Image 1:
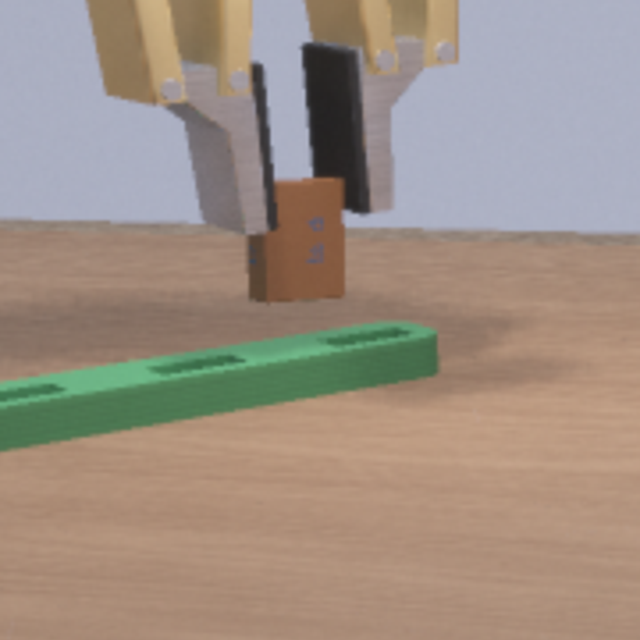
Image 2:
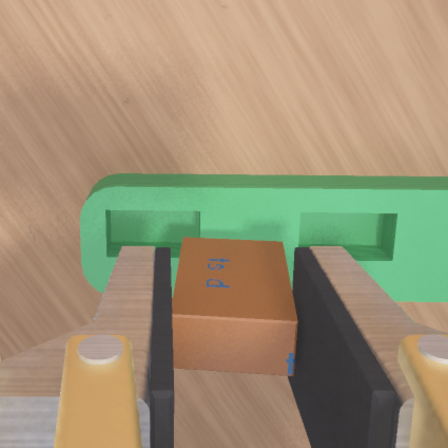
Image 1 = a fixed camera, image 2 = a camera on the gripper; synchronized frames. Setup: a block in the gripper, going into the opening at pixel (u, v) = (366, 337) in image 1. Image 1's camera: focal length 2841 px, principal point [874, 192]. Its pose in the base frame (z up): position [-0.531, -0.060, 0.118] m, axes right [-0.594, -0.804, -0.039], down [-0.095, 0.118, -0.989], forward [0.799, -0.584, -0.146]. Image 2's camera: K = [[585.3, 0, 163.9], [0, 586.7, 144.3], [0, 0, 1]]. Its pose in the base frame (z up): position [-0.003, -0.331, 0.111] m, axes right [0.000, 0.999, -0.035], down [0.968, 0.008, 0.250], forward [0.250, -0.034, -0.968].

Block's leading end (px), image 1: [297, 298]
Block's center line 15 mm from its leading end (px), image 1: [295, 231]
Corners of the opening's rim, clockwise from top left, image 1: [315, 340], [395, 327], [416, 333], [336, 347]
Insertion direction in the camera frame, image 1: [0.04, 0.99, 0.15]
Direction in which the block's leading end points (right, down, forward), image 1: [0.01, 1.00, 0.06]
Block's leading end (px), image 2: [231, 261]
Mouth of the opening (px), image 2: [153, 234]
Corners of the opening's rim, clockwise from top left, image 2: [105, 209], [200, 211], [199, 258], [106, 257]
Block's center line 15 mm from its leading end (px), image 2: [231, 304]
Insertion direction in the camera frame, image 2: [0.03, -0.25, 0.97]
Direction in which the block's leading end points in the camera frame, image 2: [0.11, -0.30, 0.95]
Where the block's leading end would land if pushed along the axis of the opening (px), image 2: [227, 238]
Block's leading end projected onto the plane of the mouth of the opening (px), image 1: [300, 347]
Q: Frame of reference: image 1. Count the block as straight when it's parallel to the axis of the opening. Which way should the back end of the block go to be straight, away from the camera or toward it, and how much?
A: Toward the camera, 4 degrees.
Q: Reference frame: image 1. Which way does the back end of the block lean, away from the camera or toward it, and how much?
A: Away from the camera, 4 degrees.
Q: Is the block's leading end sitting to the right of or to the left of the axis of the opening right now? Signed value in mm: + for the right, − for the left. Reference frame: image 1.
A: -14.5
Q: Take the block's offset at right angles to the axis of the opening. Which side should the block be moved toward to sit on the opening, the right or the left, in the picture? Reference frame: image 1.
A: right
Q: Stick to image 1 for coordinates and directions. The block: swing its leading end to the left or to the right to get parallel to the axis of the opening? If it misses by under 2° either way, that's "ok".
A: Right
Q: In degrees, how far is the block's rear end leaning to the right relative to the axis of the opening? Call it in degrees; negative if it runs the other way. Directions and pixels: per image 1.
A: 3
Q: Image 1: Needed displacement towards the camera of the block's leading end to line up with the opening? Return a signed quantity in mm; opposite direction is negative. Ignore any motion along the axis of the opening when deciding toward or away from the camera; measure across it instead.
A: -6.1
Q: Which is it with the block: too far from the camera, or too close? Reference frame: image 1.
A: Too close to the camera, 6.1 mm.
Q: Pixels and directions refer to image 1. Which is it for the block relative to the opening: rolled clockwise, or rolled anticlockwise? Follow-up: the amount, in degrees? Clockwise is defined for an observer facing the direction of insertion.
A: 0°
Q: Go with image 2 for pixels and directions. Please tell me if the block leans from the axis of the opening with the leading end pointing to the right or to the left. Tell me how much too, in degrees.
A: Right, 4°
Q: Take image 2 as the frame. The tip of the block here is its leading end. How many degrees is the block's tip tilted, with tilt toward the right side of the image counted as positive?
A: 4°
